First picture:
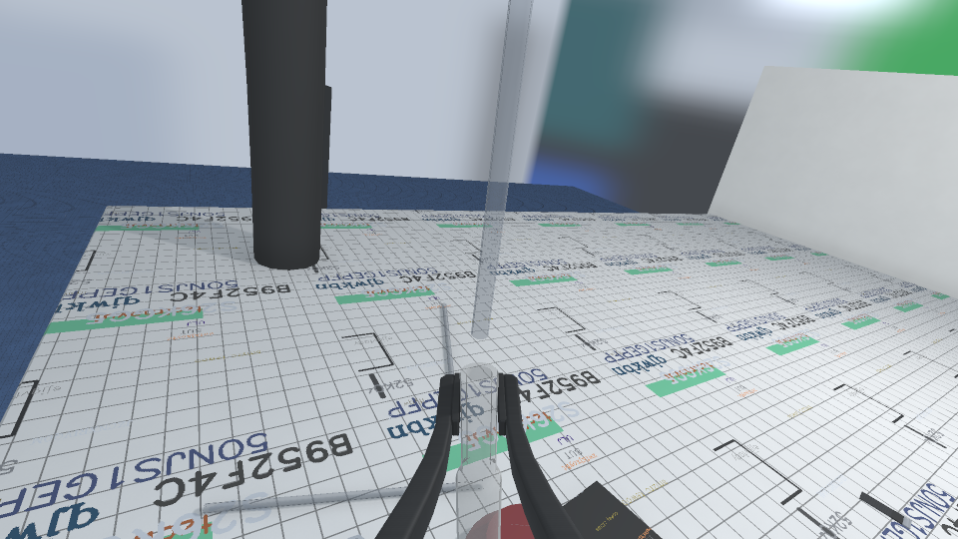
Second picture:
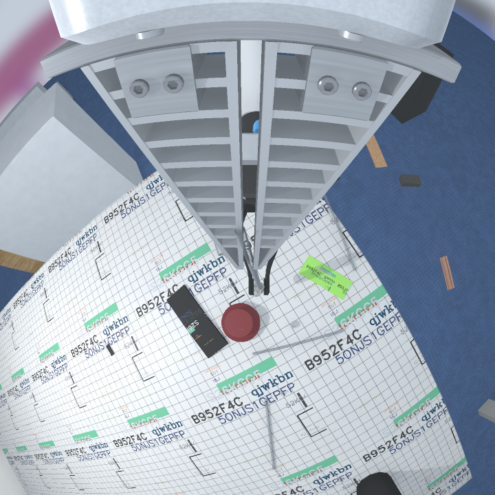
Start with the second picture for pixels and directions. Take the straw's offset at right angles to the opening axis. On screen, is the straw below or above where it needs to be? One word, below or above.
below
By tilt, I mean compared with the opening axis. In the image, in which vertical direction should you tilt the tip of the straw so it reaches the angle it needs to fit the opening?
Up
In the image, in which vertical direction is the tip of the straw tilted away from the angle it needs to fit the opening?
Down
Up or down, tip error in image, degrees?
Down 5°
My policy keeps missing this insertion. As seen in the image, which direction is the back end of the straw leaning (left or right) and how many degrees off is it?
Left, 6 degrees
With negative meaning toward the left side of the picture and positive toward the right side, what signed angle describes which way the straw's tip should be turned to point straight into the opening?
-6°
